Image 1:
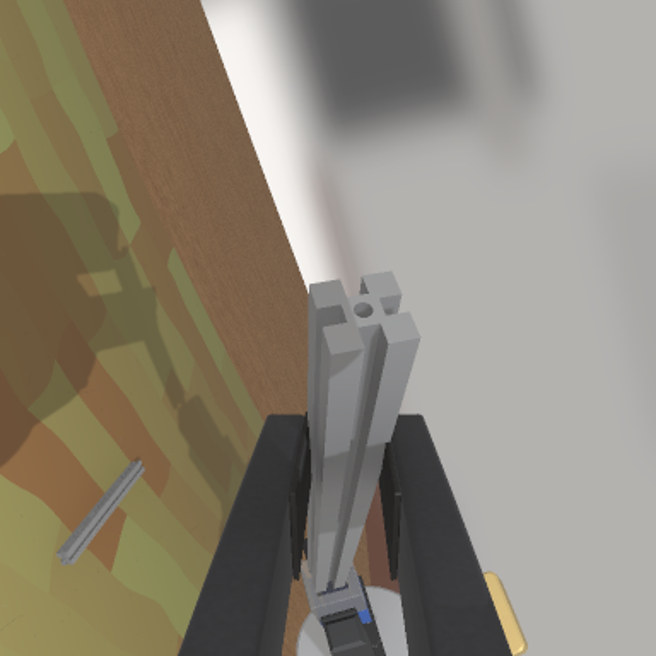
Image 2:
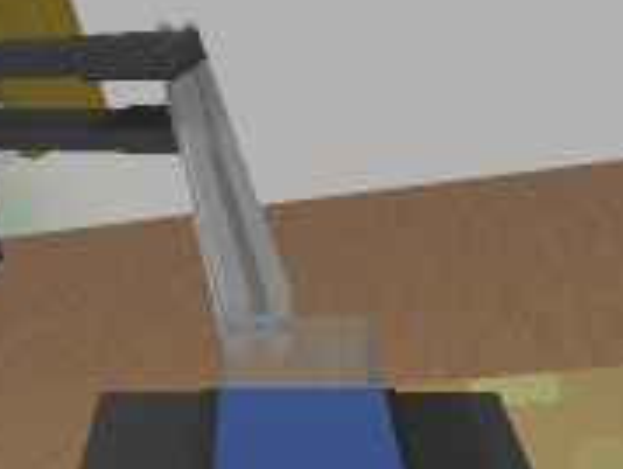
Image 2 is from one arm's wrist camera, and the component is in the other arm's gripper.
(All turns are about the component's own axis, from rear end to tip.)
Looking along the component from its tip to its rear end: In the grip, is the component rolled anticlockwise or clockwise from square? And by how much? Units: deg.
15 degrees clockwise
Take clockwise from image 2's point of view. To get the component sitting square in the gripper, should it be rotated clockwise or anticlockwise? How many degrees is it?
15 degrees anticlockwise
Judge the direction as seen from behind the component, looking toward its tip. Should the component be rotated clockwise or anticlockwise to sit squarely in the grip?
Clockwise
